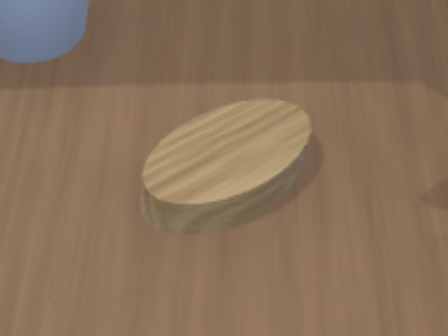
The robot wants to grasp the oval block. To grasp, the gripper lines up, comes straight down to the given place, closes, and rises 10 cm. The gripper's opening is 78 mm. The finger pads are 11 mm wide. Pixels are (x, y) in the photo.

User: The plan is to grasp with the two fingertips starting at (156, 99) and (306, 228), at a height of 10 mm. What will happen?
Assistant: It's held firmly, and lifts cleanly.
